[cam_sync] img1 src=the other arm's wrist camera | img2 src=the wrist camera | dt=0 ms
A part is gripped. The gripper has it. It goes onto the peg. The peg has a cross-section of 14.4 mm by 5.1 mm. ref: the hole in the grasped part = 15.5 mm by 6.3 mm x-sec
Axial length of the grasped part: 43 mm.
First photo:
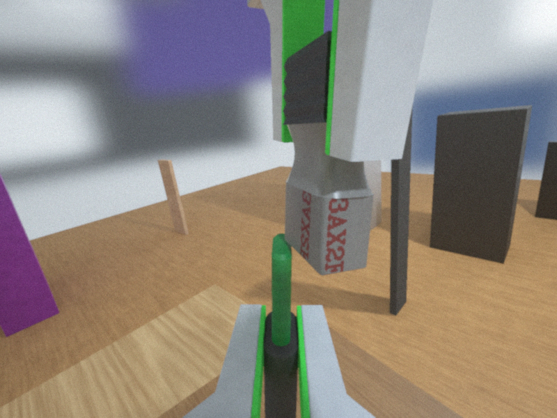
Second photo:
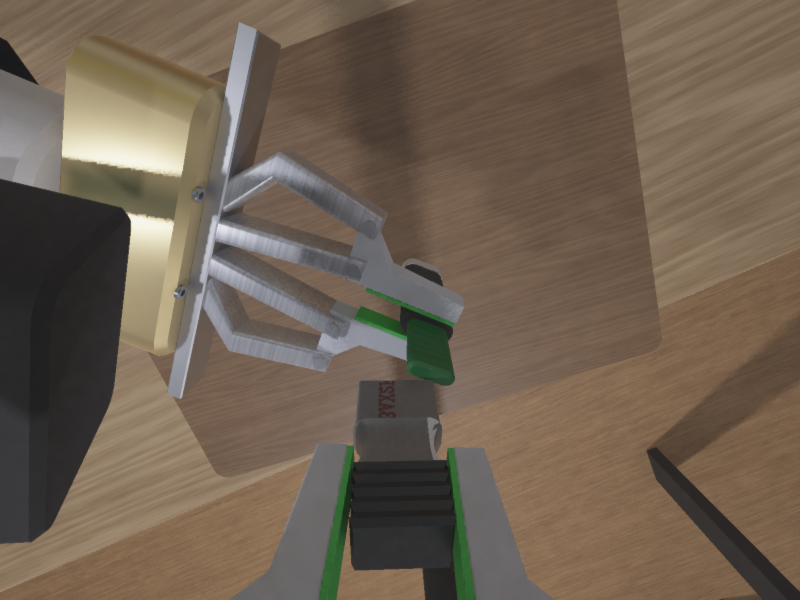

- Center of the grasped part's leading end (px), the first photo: (320, 252)
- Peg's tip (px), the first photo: (281, 242)
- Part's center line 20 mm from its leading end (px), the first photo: (325, 167)
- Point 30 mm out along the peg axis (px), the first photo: (282, 124)
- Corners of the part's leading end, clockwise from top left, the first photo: (283, 239), (321, 234), (367, 268), (320, 276)
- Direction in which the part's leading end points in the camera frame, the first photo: [-0.01, 0.97, 0.25]
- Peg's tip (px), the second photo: (431, 375)
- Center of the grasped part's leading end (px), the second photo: (395, 395)
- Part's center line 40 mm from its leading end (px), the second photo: (402, 531)
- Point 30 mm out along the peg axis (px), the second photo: (439, 458)
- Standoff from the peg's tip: 1.2 mm
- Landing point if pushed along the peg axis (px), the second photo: (395, 393)
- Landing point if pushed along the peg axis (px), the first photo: (320, 256)
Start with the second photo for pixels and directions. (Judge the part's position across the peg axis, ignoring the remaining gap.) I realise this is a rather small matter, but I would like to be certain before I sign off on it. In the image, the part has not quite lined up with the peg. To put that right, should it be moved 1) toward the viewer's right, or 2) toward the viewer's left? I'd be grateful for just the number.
1
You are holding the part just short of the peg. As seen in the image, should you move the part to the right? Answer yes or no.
Yes
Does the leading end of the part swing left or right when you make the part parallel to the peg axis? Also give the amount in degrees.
Right, 3 degrees
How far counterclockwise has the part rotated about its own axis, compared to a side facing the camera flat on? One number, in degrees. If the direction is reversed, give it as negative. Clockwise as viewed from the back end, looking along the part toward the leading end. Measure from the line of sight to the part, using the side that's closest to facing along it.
-3
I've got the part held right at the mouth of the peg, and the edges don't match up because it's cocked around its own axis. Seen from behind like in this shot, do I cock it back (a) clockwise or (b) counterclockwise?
a
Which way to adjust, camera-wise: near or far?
Near.
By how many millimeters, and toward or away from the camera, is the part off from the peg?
5.8 mm away from the camera.
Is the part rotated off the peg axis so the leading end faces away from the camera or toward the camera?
Toward
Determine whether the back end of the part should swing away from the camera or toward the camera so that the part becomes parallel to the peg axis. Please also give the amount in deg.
Toward, 2 degrees
